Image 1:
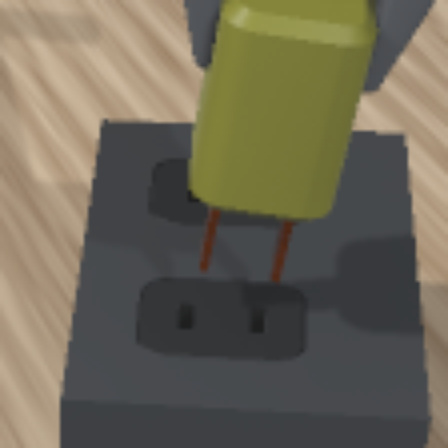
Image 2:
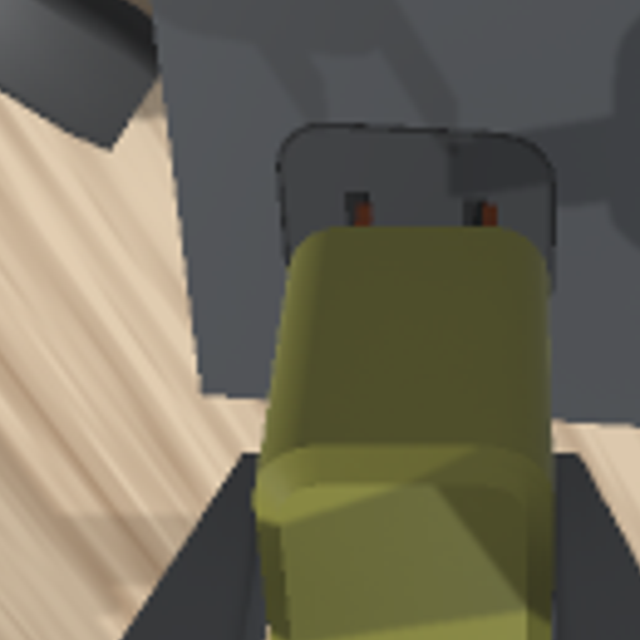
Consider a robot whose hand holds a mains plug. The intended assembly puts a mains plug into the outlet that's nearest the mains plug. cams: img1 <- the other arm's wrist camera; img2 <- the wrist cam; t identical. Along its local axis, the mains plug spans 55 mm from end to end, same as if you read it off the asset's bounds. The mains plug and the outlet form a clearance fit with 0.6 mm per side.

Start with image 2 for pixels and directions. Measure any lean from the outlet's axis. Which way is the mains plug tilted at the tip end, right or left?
Left

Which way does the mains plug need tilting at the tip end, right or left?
Right

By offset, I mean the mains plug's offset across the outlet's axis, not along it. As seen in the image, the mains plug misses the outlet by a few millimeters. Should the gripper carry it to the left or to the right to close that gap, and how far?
To the left, 1.2 mm

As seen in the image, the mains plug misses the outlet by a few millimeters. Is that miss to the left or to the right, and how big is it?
To the right, 1.2 mm

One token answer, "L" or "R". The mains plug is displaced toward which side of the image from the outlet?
R

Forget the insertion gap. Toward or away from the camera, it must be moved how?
Away from the camera

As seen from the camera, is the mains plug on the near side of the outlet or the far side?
near
